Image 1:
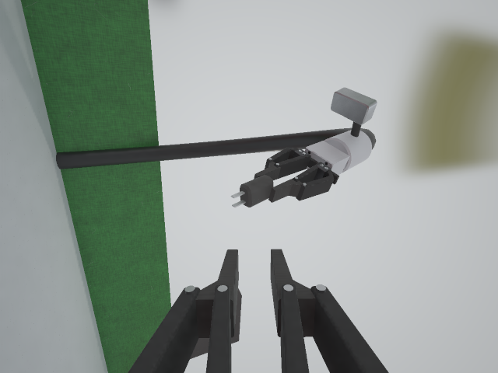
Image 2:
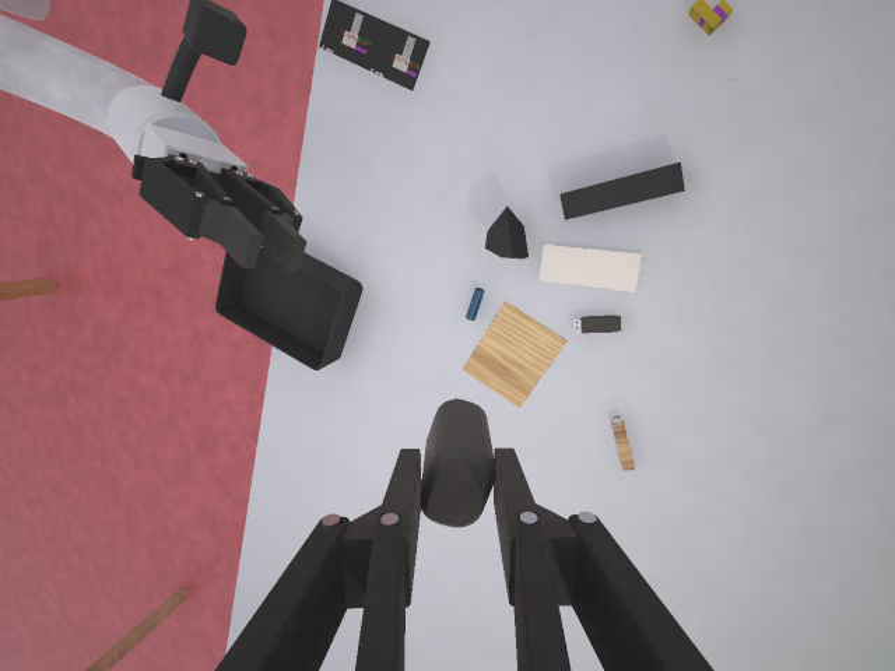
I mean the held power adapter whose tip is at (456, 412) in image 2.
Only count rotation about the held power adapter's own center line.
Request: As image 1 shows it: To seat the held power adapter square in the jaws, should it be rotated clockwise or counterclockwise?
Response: clockwise

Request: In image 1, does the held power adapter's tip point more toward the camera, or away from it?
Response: toward

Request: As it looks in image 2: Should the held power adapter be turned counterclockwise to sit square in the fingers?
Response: yes
